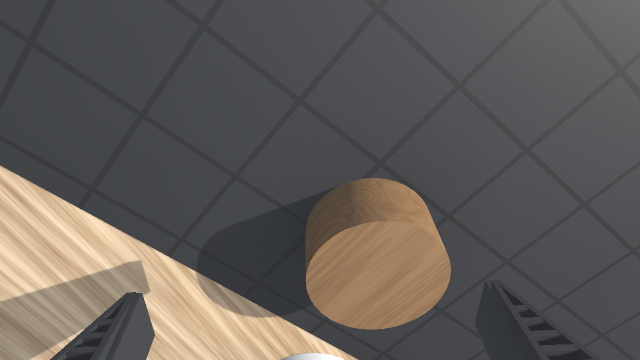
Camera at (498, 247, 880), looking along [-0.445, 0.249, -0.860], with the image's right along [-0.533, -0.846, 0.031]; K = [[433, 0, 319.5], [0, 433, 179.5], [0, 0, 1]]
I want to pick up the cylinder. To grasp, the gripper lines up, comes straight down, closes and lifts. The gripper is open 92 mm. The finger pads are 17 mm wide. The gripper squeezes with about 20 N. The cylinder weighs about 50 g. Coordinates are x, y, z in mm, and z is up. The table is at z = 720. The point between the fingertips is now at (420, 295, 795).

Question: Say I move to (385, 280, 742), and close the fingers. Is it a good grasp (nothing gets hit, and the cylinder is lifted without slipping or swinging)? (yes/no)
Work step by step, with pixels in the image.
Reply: Open fingertips: (277, 248) and (500, 241)
Their height above the table: 22 mm
Way in: clear.
The fingers overlap it by 9 mm from their tips.
Width at the pads: 57 mm
Once gripped, the pads press on it about 5° from head-on.
Weight: about 50 g
Center of mass: (372, 254), 10 mm horizontally from the middle of where it's gripped
The pads can hold that.
Answer: yes

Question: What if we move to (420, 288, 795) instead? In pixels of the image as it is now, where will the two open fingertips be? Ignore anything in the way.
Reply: (169, 303) and (504, 291)

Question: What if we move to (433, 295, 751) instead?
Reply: (160, 195) and (422, 188)
